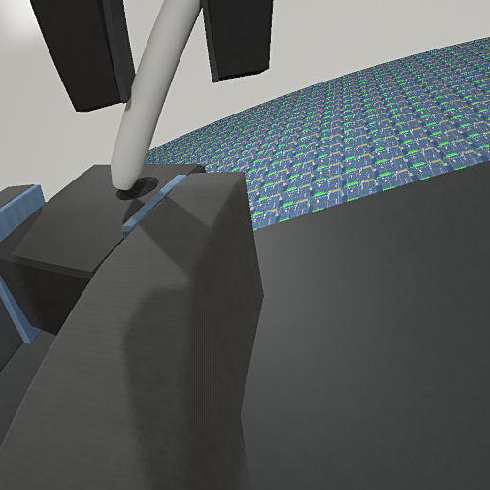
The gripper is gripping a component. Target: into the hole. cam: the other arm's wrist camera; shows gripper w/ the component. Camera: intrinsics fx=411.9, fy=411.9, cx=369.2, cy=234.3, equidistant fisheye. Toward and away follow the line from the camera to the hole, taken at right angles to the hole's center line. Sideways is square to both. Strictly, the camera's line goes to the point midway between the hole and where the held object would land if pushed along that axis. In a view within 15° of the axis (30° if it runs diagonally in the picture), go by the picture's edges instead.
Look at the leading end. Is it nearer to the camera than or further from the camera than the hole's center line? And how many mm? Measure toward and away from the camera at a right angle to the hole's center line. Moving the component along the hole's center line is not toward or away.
0.4 mm nearer
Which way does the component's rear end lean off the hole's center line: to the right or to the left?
Right
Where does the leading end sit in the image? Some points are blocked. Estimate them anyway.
(122, 184)
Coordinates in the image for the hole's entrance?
(137, 187)
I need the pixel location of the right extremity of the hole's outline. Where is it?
(156, 181)
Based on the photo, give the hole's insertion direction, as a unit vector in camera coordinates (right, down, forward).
[0.02, 0.82, 0.58]
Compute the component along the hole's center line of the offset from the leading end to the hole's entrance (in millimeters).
1.6
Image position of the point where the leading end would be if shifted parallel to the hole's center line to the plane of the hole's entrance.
(125, 193)
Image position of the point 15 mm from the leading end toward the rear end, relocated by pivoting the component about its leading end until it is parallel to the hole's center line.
(96, 92)
